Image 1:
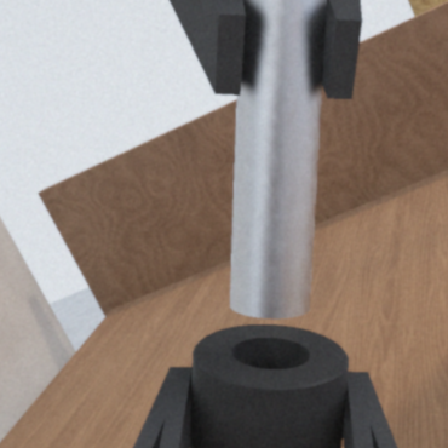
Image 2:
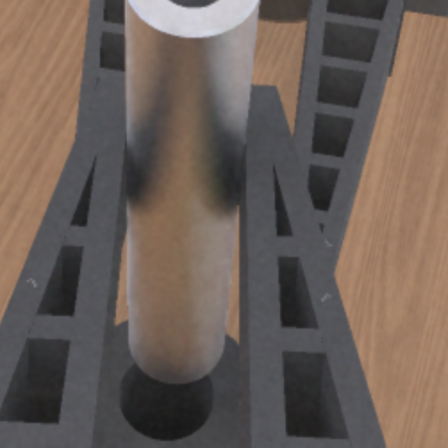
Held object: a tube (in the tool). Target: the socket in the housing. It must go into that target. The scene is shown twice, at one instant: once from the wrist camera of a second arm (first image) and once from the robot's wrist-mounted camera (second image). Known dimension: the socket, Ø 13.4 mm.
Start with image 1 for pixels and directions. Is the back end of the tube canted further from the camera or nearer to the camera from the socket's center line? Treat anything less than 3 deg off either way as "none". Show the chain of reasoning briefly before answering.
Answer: If it were straight, the tube would be seen about 69° from end-on
It's seen about 73° from end-on
Its back end leans 73 - 69 = 4° further from the camera, so its leading end points nearer to the camera
=> Further
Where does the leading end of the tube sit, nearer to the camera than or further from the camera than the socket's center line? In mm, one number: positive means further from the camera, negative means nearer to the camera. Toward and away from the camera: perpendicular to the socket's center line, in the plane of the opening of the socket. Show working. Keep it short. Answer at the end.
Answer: Image 1: leading end at (270,306), socket at (271,352)
Image 2: leading end at (176,338), socket at (166,395)
Let g be the gap along the axis, d the offset away from image 1's camera, and s the offset to the right in image 1
s ≈ -0.6 mm
In image 1 it looks 7.5 mm out along the axis: 0.92 g + 0.4 d = 7.5
In image 2 it looks 7.5 mm out along the axis: 0.47 g - 0.87 d + 0.13 s = 7.5
Solving: g = 9.7 mm, d = -3.5 mm
=> -3.5
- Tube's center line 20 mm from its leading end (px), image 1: (275,185)
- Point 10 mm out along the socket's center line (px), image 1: (274,297)
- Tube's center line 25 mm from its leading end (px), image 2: (180,245)
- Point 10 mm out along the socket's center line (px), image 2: (167,358)
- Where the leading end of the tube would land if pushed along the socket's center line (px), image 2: (174,374)
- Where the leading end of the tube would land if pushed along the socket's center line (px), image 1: (267,360)
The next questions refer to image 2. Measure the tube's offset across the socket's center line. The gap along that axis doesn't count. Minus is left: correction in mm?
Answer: -1.1 mm
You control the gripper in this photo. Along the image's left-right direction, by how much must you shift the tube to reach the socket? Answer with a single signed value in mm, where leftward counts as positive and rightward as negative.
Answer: +1.1 mm
